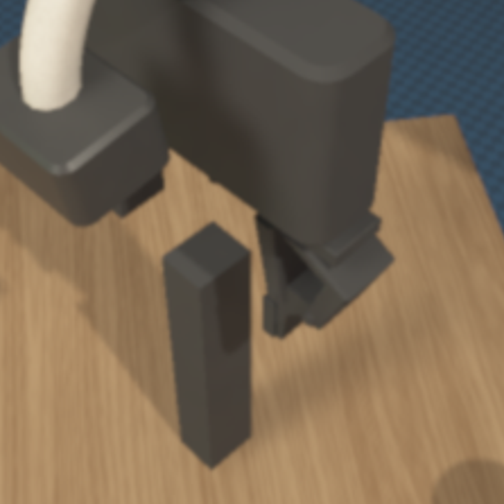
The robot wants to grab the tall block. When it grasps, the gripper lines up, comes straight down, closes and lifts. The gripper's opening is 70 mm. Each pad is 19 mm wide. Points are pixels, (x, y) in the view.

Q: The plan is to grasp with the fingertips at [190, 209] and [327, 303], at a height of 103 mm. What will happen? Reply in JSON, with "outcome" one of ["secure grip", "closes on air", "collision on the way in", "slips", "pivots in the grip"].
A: {"outcome": "closes on air"}
